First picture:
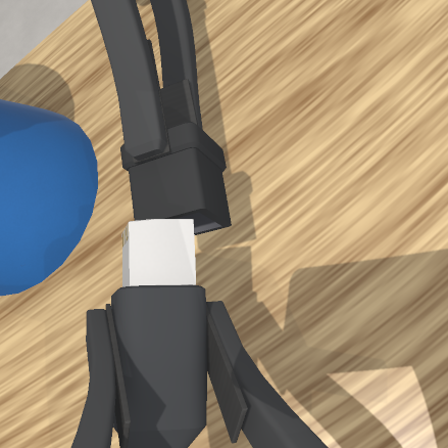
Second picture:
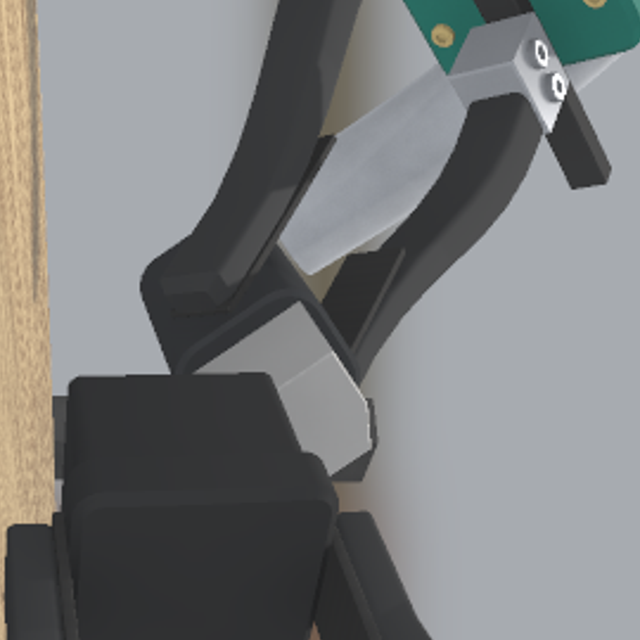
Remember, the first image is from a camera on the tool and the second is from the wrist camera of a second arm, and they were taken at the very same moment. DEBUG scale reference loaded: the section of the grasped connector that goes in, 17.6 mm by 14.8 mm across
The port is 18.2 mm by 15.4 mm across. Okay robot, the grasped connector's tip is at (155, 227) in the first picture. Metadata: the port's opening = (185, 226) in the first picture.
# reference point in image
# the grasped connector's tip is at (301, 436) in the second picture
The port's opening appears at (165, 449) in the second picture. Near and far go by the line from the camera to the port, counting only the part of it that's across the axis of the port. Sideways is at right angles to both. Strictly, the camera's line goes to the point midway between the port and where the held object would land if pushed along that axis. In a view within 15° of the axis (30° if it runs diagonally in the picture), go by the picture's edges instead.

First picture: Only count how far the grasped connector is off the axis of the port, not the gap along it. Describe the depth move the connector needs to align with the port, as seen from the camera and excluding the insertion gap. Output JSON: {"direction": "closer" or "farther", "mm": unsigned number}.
{"direction": "farther", "mm": 15.4}
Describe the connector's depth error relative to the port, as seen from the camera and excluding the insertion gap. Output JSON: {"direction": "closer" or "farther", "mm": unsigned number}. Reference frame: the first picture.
{"direction": "closer", "mm": 15.4}
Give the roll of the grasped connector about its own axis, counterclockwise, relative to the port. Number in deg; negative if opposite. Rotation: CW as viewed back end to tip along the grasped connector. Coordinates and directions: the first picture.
-36
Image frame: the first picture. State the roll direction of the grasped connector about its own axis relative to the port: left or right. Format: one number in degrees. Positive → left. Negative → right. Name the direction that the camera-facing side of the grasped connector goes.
-36
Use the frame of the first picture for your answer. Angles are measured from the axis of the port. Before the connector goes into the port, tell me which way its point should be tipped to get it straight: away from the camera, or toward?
Away
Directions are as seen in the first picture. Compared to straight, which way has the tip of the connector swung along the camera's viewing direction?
Toward the camera
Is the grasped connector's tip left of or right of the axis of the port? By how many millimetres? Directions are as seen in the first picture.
7.7 mm left
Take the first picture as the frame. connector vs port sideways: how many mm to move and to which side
7.7 mm, right
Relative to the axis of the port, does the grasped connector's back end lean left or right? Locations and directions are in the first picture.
Left
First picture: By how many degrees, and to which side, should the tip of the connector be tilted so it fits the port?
5° to the left
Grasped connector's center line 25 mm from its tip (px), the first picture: (157, 330)
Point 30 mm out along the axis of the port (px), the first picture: (198, 336)
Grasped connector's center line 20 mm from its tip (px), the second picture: (262, 364)
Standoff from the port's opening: 3.4 mm
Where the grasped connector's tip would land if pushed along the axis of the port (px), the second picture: (307, 453)
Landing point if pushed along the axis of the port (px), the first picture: (153, 214)
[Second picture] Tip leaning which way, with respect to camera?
Toward the camera.
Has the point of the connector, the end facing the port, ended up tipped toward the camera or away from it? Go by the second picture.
Toward the camera
